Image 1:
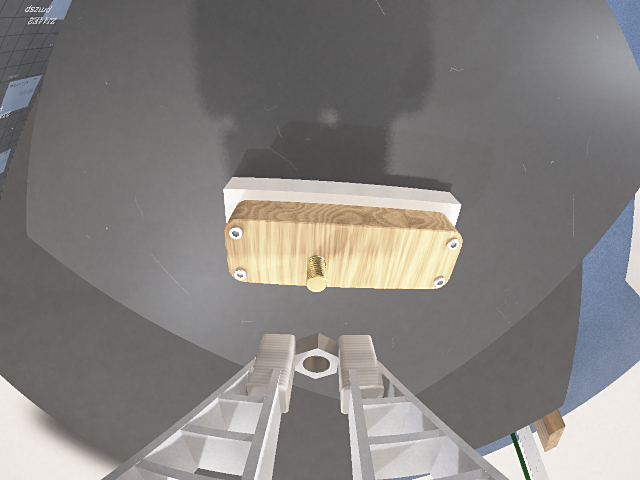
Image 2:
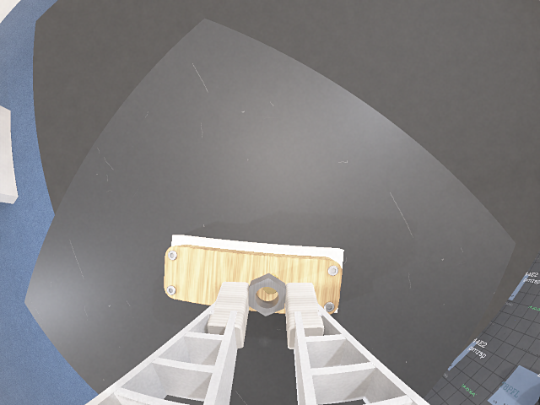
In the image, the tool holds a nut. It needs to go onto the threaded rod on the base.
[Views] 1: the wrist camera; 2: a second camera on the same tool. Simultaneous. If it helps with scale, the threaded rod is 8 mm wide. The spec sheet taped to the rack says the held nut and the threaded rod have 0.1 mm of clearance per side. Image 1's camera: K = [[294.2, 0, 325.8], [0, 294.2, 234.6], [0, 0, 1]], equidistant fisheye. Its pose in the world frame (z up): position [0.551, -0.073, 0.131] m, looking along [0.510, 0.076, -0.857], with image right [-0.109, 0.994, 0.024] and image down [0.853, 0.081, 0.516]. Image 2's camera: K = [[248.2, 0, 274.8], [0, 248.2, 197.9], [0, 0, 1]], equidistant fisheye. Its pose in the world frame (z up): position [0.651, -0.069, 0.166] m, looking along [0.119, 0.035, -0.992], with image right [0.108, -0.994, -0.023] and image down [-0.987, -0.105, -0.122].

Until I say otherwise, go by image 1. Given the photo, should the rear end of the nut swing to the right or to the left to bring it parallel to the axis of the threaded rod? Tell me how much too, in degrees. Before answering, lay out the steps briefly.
Leading end at (316, 348)
10 mm back along its center line: (316, 372)
If it were straight, that would be at (317, 374)
The difference has a component of 0.9 px to the left
At about 3.41 px/mm, that's 0.9 / 3.41 = 0.3 mm
Its rear end leans asin(0.3 / 10) = 2° that way, so its leading end points to the right
=> 2° right
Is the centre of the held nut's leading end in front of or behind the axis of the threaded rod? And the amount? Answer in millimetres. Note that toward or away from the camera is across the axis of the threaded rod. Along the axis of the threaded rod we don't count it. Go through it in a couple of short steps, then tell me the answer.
Image 1: leading end at (316, 348), threaded rod at (316, 284)
Image 2: leading end at (267, 291), threaded rod at (270, 286)
Let g be the gap along the axis, d the offset away from image 1's camera, and s the offset to the right in image 1
s ≈ 0.2 mm
In image 1 it looks 20.6 mm out along the axis: 0.65 g + 0.76 d = 20.6
In image 2 it looks 1.9 mm out along the axis: 0.23 g - 0.96 d + 0.15 s = 1.9
Solving: g = 26.5 mm, d = 4.4 mm
=> 4.4 mm behind
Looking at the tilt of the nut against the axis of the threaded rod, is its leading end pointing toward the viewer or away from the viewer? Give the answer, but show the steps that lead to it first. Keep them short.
Leading end at (316, 348)
10 mm back along its center line: (316, 372)
If it were straight, that would be at (317, 374)
The difference has a component of 1.8 px toward the viewer
At about 1.74 px/mm, that's 1.8 / 1.74 = 1.0 mm
Its rear end leans asin(1.0 / 10) = 6° that way, so its leading end points away from the viewer
=> Away
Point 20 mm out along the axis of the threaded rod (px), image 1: (316, 324)
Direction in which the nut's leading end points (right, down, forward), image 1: [0.00, -0.42, 0.91]
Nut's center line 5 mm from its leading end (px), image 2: (267, 295)
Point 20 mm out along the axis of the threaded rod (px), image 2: (268, 297)
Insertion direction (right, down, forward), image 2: [0.02, 0.12, 0.99]
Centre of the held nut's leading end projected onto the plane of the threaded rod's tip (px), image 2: (270, 277)
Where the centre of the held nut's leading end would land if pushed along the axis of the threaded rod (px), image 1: (316, 293)
